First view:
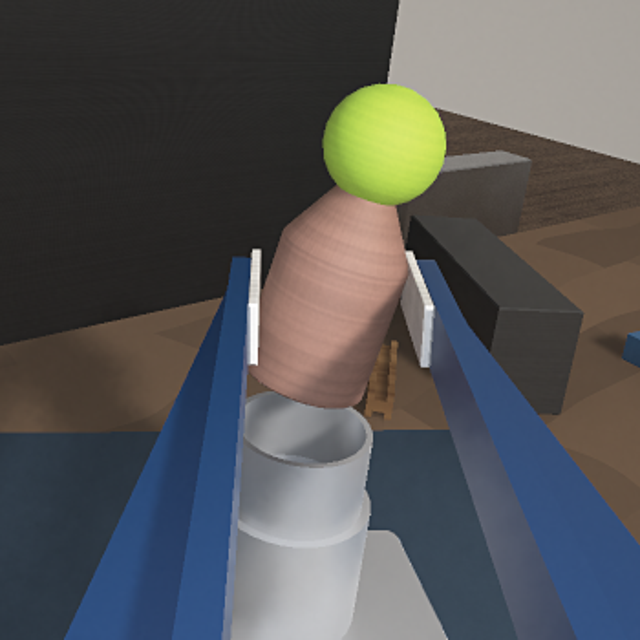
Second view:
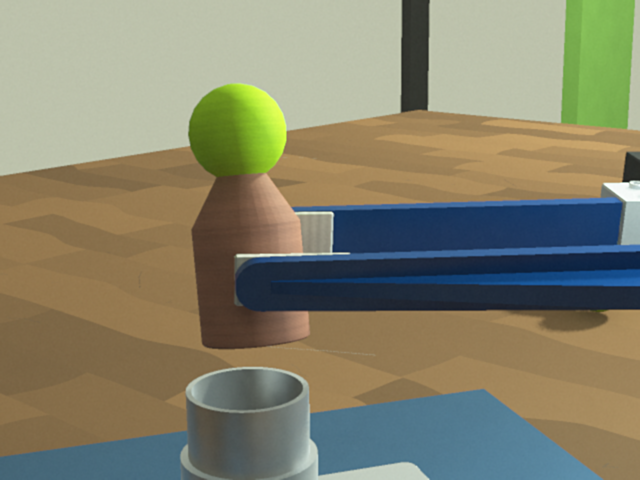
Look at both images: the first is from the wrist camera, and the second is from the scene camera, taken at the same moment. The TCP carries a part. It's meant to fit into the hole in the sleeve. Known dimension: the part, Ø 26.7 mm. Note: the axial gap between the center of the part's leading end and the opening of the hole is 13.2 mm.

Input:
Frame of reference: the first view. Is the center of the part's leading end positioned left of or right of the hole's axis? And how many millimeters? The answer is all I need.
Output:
1.6 mm left

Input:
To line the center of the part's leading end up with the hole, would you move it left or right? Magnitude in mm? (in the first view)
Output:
1.6 mm right

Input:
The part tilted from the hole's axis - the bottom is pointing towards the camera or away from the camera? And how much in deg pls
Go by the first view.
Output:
4 degrees towards

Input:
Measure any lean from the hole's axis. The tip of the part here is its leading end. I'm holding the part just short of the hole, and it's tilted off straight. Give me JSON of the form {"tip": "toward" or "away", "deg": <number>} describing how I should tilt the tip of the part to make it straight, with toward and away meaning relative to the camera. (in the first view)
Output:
{"tip": "away", "deg": 4}

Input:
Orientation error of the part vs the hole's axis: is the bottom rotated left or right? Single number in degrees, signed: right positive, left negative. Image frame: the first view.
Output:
-11

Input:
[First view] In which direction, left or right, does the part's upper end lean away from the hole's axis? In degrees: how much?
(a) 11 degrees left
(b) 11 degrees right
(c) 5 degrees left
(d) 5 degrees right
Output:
b

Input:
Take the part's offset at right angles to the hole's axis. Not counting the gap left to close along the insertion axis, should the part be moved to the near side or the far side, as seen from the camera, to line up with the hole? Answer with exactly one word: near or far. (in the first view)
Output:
far

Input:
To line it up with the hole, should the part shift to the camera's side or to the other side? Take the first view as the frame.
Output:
the other side
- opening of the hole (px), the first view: (301,425)
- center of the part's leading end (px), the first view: (301,375)
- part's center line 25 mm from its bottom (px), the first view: (340,266)
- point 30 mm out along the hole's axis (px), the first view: (319,298)
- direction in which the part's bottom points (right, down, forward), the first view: [-0.31, 0.92, 0.22]
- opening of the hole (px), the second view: (247,388)
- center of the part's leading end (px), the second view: (256,340)
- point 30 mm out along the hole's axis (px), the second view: (244,273)
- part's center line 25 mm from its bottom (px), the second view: (247,239)
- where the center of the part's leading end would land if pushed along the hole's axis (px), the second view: (257,390)
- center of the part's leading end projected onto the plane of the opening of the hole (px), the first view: (293,431)
